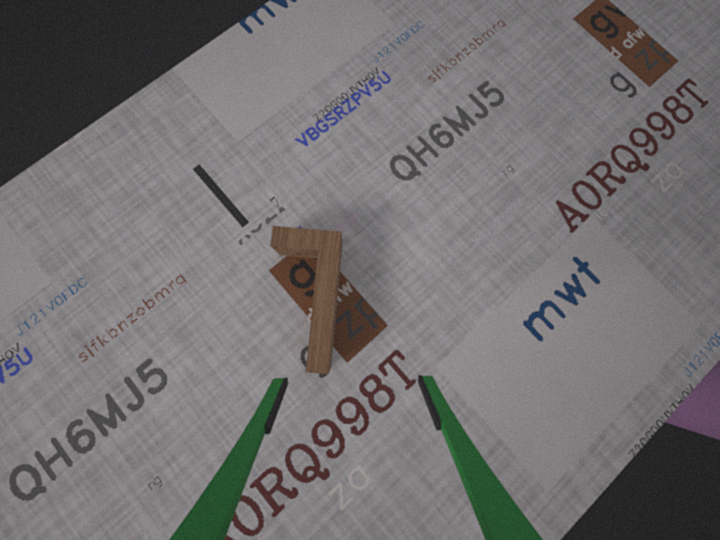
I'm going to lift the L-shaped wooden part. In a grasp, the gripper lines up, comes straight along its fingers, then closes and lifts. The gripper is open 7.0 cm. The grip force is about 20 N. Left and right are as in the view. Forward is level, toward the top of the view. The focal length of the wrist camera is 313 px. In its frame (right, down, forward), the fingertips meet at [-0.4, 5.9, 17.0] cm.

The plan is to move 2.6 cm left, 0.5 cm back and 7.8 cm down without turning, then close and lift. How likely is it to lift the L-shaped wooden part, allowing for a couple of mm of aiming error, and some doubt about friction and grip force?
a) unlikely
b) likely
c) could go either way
c

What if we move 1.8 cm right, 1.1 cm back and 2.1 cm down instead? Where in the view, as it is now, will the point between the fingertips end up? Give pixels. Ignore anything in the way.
[382, 392]

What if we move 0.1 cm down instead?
[353, 379]

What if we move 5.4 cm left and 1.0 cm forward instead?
[253, 361]

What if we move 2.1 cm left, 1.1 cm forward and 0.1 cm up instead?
[314, 359]
